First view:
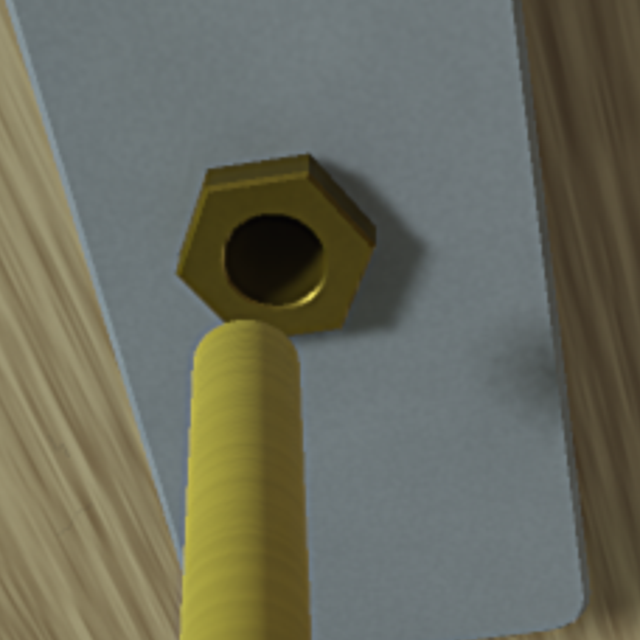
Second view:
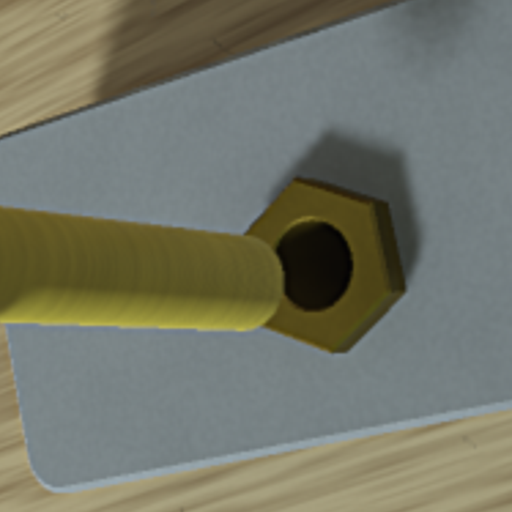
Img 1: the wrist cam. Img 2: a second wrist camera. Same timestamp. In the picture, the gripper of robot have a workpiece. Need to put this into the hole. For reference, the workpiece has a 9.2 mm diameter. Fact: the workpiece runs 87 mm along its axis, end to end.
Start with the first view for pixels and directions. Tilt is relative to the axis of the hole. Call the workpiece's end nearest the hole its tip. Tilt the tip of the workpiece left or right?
Right
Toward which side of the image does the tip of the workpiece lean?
Left
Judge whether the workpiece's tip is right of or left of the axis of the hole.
left
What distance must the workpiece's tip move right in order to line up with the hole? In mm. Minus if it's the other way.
1.5
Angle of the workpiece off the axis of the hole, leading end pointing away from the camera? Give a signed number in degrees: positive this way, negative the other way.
1
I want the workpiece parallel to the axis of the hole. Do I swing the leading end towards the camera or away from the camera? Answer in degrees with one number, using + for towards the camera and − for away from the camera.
1
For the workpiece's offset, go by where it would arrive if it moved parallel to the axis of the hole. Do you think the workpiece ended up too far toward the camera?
No
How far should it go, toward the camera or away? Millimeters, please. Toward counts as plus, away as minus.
+1.5 mm
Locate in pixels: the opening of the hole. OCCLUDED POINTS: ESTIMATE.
[275, 262]
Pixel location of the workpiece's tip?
[246, 367]
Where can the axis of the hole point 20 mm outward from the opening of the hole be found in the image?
[263, 378]
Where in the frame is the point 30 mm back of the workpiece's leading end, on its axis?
[246, 580]
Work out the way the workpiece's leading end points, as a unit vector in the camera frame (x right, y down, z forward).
[-0.08, -0.63, 0.77]
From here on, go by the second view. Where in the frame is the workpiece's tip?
[242, 283]
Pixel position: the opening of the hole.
[311, 264]
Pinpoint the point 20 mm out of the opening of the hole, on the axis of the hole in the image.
[209, 266]
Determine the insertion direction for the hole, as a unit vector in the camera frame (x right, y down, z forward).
[0.55, 0.03, 0.83]
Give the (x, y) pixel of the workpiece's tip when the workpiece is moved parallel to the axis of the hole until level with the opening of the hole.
[323, 280]
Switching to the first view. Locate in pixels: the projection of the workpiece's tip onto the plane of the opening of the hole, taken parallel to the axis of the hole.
[257, 274]
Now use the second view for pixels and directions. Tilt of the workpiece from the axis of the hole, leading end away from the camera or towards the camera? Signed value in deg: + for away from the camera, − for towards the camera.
-1
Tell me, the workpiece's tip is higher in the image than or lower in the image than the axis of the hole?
lower
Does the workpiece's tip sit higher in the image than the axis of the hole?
no
